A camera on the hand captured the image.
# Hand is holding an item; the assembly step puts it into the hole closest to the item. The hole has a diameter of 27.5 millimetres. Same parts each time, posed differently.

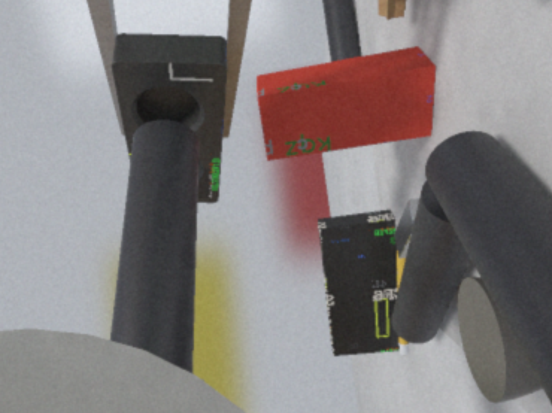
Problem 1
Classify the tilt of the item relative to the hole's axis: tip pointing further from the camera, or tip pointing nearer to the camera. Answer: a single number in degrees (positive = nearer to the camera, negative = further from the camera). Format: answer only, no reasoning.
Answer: 0
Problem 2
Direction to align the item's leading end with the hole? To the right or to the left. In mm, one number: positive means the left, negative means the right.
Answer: 0
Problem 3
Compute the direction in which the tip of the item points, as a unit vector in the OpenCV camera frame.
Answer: [0.01, -0.87, 0.50]

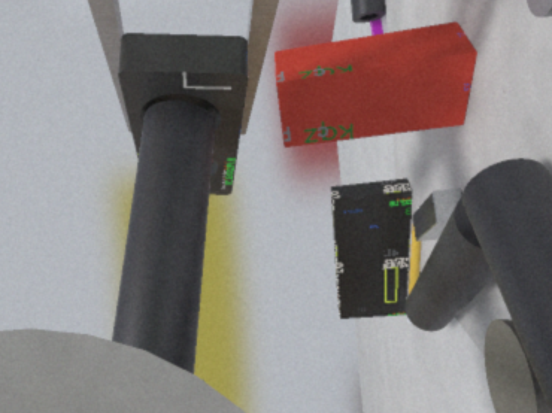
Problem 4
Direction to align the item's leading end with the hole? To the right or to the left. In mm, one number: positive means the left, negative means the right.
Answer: 0
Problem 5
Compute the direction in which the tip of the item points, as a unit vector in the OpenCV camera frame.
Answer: [0.07, -0.93, 0.35]

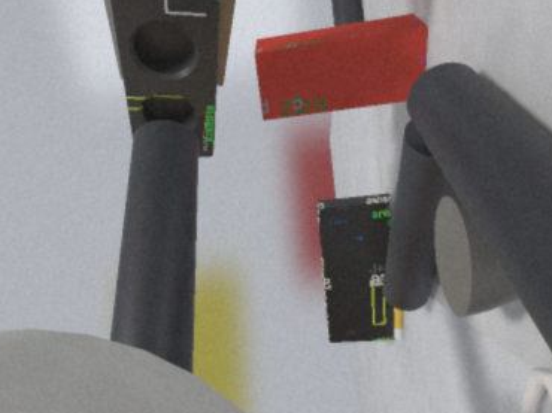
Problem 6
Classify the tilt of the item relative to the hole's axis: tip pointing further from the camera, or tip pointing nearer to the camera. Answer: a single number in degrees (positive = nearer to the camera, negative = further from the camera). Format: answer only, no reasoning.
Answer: 2
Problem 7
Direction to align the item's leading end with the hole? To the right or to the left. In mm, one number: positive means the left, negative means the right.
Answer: 7
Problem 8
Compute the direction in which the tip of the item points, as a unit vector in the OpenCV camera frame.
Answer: [0.01, -0.87, 0.50]
